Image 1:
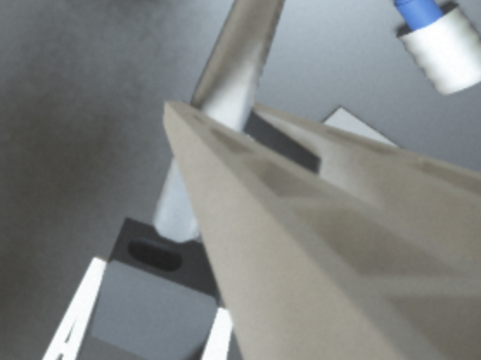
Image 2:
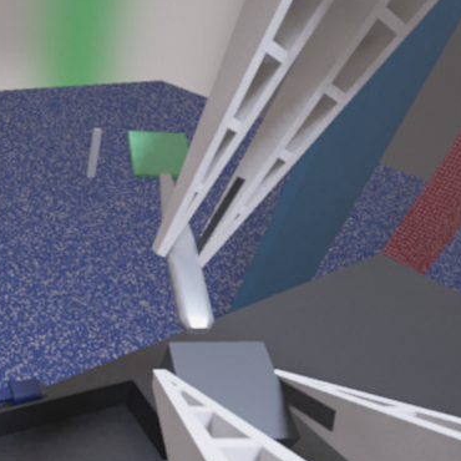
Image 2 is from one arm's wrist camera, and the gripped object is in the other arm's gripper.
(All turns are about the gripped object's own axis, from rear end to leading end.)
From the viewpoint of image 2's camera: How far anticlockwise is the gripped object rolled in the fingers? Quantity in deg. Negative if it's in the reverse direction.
25
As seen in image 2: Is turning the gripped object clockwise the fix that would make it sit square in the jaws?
yes
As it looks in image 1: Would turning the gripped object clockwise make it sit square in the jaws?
no
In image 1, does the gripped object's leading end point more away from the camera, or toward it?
away
